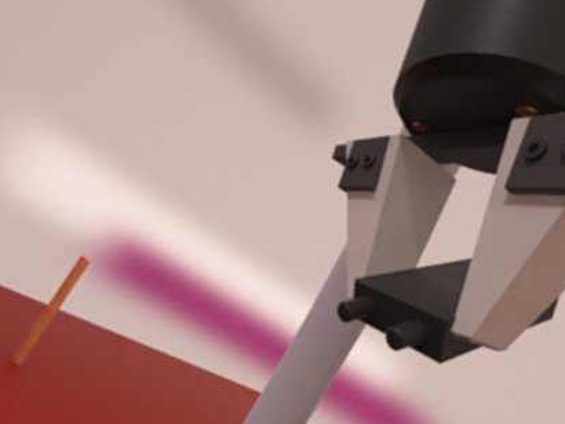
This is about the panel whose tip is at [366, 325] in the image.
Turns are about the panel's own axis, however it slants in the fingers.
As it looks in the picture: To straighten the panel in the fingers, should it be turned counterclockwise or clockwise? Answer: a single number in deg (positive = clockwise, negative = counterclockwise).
-7

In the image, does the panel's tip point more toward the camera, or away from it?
Toward
